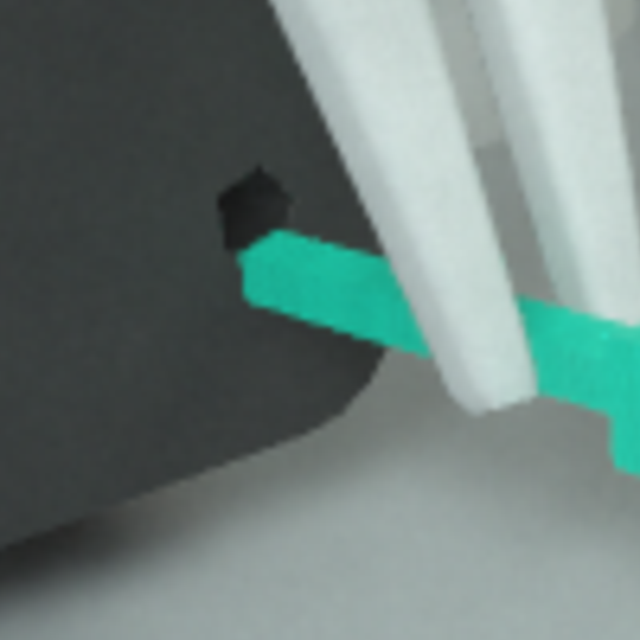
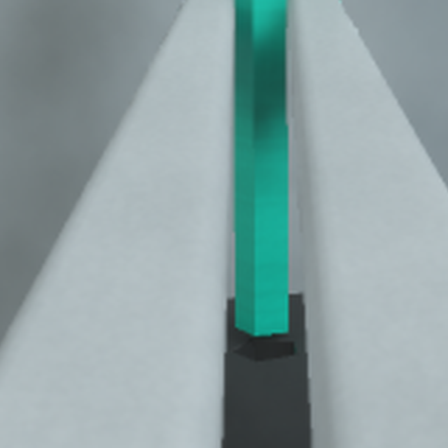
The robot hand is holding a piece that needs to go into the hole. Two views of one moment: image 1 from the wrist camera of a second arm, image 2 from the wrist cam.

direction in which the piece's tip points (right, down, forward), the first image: [-0.58, -0.15, 0.80]
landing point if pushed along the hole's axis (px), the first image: [263, 268]
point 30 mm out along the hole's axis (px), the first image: [462, 262]
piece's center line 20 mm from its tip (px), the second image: [263, 173]
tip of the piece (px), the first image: [271, 270]
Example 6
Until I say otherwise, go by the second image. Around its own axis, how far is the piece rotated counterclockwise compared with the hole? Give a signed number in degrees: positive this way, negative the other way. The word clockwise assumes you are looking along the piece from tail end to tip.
-3
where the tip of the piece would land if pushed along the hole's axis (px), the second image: [264, 335]
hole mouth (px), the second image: [266, 348]
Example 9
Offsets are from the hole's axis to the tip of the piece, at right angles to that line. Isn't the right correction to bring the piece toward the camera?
Yes
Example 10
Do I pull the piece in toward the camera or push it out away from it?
Pull it in toward the camera, 4.9 mm.
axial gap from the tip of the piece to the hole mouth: 1.2 mm
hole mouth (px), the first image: [255, 214]
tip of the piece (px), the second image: [264, 326]
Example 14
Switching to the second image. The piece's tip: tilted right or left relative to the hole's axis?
left
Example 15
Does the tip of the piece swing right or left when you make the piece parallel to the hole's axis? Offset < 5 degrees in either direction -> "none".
none
